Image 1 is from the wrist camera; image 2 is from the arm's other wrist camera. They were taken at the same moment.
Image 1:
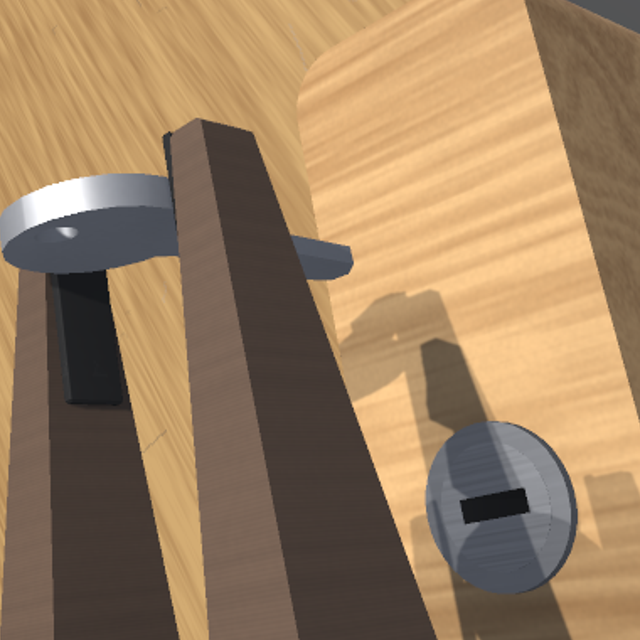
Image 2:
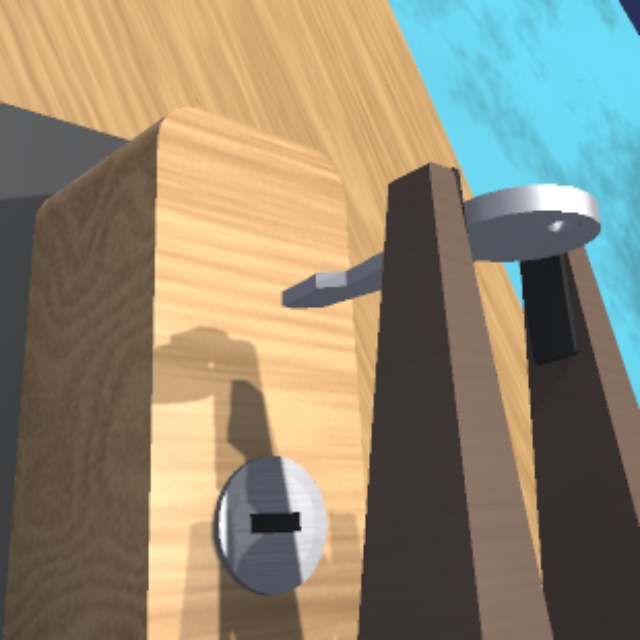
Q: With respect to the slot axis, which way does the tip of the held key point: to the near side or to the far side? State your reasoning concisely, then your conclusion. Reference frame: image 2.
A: If it were straight, the held key would be seen about 42° from end-on
It's seen about 47° from end-on
Its tail end leans 47 - 42 = 5° to the far side, so its tip points to the near side
Answer: Near side
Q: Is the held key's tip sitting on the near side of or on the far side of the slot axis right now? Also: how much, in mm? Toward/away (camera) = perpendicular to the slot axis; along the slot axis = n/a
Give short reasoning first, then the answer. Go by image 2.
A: Image 2: tip at (287, 300), slot at (275, 523)
Image 1: tip at (338, 268), slot at (494, 506)
Let g be the gap along the axis, d the offset away from image 2's camera, and s the offset downward in image 2
s ≈ -29.1 mm
In image 2 it looks 6.0 mm out along the axis: 0.62 g + 0.78 d + 0.13 s = 6.0
In image 1 it looks 14.6 mm out along the axis: 0.56 g - 0.75 d - 0.36 s = 14.6
Solving: g = 11.7 mm, d = 3.2 mm
Answer: 3.2 mm to the far side
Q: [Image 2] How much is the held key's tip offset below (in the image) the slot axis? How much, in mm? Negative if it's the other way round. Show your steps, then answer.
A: Tip at (287, 300), slot at (275, 523)
Gap along the axis ≈ 12.0 mm
Pushed straight in, it lands at (237, 322)
Its miss has a component of 202.0 px toward the top of the picture
Scale that way ≈ 6.94 px/mm
Offset = 202.0 / 6.94 = 29.1 mm
Answer: -29.1
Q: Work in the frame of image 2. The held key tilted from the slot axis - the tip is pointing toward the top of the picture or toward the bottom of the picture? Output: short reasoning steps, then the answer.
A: Tip at (287, 300)
30 mm back along its center line: (458, 246)
If it were straight, that would be at (441, 231)
The difference has a component of 17.2 px toward the bottom of the picture
At about 7.96 px/mm, that's 17.2 / 7.96 = 2.2 mm
Its tail end leans asin(2.2 / 30) = 4° that way, so its tip points toward the top of the picture
Answer: Up
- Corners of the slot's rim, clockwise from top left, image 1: (459, 500), (524, 487), (530, 512), (464, 524)
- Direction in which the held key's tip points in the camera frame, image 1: [0.69, 0.15, 0.71]
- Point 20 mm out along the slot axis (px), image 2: (372, 500)
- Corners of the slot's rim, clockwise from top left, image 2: (250, 513), (300, 512), (300, 531), (250, 534)
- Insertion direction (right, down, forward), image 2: [-0.76, 0.34, 0.55]
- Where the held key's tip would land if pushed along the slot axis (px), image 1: (401, 278)
